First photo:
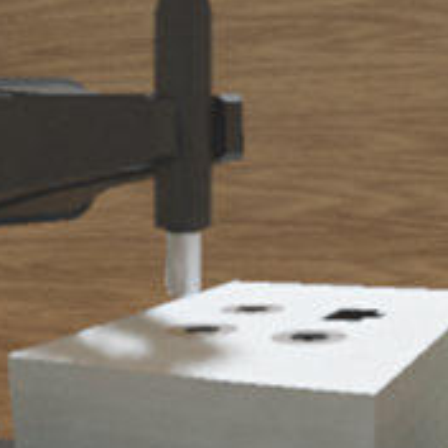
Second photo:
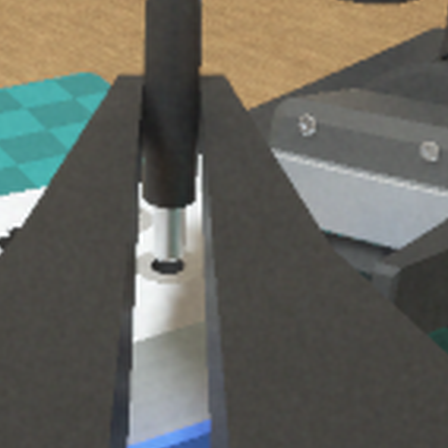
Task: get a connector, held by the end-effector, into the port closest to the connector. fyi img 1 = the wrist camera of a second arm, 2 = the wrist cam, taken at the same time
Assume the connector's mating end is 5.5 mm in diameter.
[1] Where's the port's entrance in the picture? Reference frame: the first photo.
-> (201, 329)
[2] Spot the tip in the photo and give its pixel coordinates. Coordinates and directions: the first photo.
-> (183, 294)
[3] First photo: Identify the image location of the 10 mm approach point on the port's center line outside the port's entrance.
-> (199, 265)
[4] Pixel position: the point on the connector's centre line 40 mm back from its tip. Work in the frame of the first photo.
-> (183, 39)
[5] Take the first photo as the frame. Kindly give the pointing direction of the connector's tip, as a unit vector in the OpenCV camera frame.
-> [0.00, 0.98, 0.21]
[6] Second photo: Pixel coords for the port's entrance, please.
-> (167, 265)
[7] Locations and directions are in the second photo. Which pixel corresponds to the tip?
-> (168, 256)
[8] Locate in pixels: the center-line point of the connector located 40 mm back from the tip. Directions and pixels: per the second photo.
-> (173, 28)
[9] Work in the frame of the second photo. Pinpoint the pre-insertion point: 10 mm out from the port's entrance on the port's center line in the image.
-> (168, 216)
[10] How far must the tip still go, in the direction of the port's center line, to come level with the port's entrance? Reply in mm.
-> 5.0 mm
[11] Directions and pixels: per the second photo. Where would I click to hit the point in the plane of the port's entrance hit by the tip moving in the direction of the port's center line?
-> (168, 280)
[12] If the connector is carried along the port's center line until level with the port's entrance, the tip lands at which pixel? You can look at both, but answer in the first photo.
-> (184, 325)
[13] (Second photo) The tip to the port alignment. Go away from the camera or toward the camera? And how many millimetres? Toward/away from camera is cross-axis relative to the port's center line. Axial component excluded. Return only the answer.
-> away, 4.7 mm
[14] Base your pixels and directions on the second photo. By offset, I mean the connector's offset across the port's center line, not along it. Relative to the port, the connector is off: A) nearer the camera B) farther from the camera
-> A
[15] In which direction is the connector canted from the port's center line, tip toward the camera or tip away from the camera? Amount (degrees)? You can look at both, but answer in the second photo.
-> toward, 5 degrees
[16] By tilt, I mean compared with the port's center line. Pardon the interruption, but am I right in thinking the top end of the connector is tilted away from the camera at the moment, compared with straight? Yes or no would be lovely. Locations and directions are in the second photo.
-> Yes
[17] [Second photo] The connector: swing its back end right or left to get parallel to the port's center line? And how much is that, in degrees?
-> left, 1 degree
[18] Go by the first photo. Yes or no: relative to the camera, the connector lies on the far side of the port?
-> Yes
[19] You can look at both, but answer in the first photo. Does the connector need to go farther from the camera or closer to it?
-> Closer to the camera, by 3.9 mm.
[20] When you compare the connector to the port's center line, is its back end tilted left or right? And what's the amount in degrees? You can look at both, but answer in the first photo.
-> right, 2 degrees
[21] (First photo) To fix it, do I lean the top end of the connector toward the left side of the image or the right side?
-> Left side
